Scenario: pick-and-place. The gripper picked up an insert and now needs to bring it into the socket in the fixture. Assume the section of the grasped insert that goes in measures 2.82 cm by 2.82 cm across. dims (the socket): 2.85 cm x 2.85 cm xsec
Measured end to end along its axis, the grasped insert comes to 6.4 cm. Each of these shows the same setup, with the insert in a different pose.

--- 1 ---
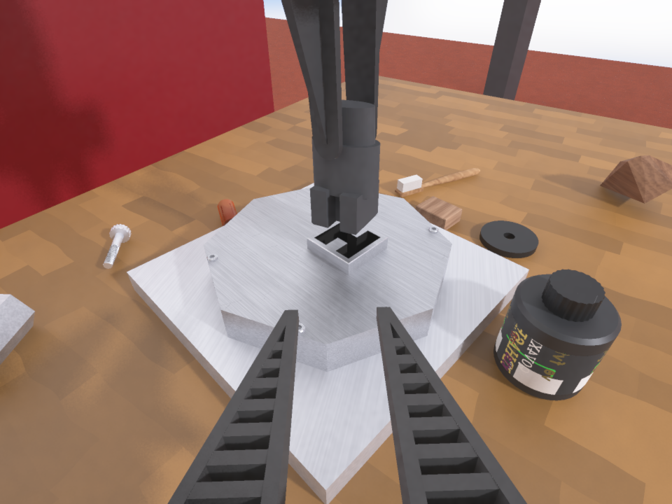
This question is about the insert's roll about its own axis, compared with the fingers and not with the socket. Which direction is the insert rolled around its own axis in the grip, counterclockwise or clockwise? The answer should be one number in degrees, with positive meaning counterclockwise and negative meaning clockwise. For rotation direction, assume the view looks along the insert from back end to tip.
16
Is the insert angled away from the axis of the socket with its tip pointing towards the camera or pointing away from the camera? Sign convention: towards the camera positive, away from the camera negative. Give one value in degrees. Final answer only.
6
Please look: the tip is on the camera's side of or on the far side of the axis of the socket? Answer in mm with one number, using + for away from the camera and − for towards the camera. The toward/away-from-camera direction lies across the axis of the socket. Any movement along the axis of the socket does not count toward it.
-1.6
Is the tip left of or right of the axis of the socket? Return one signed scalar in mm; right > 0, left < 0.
-1.4
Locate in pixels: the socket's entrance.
x=347, y=237
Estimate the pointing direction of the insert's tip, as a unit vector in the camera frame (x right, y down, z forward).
[0.02, 0.84, 0.53]

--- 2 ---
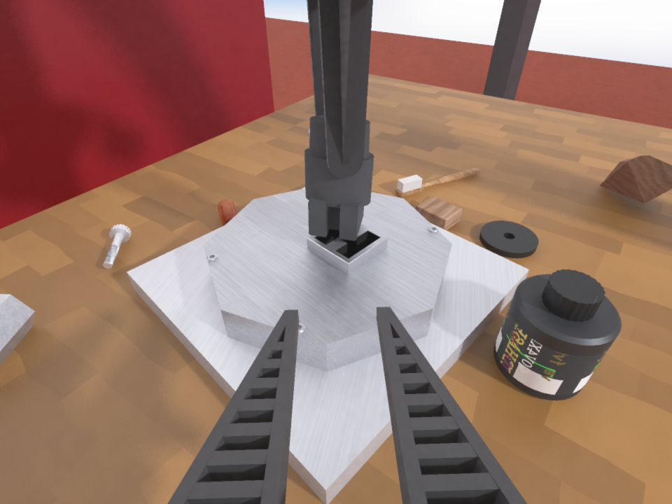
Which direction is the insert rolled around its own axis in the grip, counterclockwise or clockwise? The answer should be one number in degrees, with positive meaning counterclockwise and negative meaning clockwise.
-24
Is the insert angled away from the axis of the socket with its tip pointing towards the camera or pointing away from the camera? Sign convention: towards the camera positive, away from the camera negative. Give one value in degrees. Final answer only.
4
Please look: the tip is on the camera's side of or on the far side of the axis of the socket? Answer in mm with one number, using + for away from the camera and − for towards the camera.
6.2
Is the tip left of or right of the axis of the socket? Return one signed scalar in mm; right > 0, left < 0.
-6.3
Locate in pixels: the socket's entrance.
x=347, y=237
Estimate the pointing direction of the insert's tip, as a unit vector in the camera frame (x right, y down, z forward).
[-0.02, 0.82, 0.57]

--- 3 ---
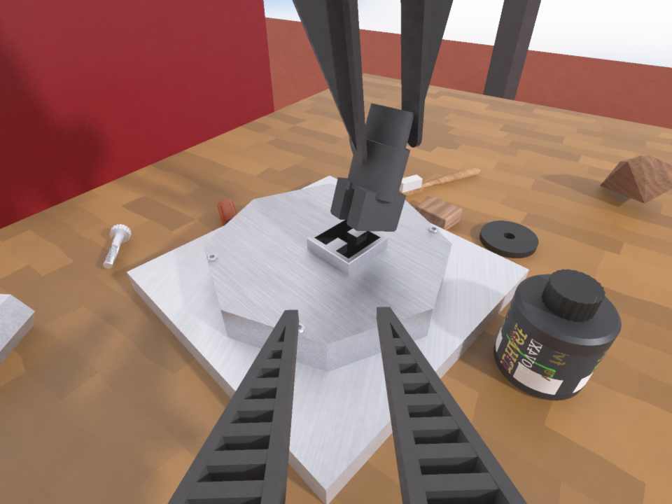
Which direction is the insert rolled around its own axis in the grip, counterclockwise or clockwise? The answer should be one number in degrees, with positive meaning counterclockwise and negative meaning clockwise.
15
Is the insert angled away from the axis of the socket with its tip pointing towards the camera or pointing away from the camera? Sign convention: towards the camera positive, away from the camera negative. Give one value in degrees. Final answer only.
19
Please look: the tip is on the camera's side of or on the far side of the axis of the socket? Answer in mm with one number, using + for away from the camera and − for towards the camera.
-1.4
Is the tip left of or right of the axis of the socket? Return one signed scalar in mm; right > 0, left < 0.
8.5
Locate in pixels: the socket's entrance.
x=347, y=237
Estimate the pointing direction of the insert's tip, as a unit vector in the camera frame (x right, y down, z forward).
[-0.22, 0.91, 0.34]

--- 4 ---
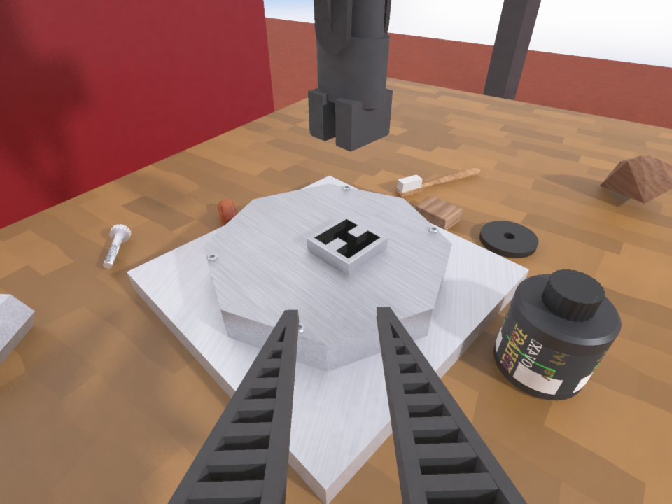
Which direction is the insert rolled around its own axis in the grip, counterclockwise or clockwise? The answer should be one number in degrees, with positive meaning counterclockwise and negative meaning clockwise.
0
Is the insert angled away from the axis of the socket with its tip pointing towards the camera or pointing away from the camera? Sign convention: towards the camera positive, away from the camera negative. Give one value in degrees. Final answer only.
0
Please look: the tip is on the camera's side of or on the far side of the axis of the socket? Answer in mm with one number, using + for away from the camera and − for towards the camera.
0.0
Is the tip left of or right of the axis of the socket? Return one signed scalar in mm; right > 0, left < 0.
0.0
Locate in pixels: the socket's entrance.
x=347, y=237
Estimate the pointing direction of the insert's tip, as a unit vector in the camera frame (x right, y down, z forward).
[0.00, 0.78, 0.62]

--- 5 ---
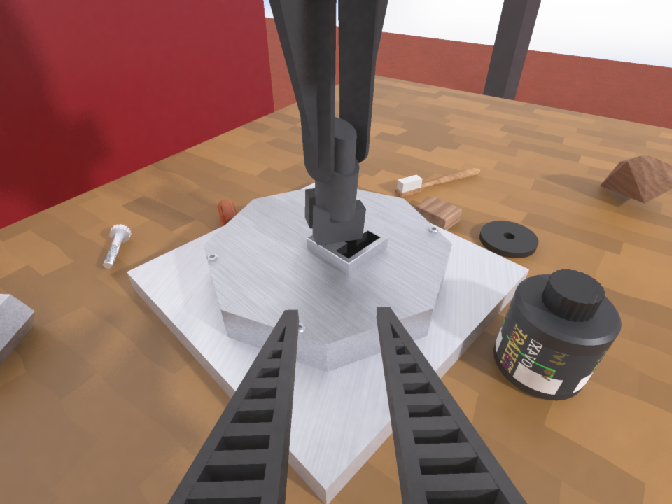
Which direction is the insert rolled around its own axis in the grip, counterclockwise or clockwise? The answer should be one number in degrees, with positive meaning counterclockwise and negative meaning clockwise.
-32
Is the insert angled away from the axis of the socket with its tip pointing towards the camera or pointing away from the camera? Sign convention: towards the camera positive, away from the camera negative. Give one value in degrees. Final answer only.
0
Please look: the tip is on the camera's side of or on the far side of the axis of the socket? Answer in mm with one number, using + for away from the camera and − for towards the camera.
6.9
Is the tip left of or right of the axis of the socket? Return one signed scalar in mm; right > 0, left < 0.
-8.8
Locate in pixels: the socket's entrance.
x=347, y=237
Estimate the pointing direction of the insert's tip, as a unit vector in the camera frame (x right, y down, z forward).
[-0.05, 0.78, 0.63]
